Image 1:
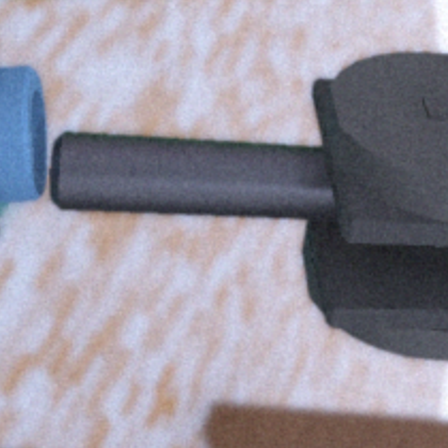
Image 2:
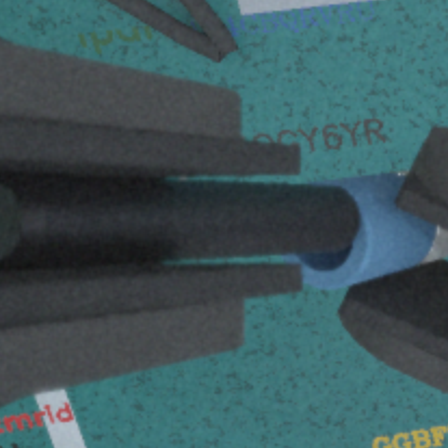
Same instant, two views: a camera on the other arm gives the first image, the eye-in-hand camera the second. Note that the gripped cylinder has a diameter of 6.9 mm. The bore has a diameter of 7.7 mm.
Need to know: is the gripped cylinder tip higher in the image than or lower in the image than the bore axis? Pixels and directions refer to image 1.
lower
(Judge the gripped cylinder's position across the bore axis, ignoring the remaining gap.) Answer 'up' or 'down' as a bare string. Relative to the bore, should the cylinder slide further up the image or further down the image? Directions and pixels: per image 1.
up
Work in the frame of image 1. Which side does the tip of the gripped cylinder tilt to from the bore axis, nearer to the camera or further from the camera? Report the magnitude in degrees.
nearer, 3°
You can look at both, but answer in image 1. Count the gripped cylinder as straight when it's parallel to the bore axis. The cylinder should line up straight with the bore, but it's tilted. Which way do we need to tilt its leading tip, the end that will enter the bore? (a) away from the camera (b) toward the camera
a
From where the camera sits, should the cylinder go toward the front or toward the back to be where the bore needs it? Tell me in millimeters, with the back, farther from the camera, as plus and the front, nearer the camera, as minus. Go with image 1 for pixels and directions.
+1.2 mm
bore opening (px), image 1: (38, 133)
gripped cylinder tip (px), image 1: (52, 170)
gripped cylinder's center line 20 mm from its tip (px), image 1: (286, 181)
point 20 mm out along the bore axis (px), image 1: (273, 126)
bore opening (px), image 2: (321, 236)
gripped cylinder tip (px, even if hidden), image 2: (335, 218)
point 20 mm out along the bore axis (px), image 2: (174, 265)
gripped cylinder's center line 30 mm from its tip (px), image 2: (85, 220)
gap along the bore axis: 1.1 mm
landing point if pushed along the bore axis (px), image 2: (342, 217)
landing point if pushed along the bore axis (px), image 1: (38, 170)
